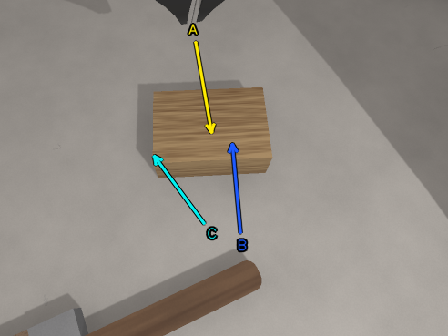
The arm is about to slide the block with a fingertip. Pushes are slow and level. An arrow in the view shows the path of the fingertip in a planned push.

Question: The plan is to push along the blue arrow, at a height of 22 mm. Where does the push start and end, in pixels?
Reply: From (240, 232) to (232, 144)

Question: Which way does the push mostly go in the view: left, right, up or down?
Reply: up

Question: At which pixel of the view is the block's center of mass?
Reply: (210, 132)

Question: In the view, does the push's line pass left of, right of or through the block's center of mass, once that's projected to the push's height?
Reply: Right of it

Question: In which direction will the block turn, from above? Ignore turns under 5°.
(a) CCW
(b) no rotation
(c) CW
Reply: a
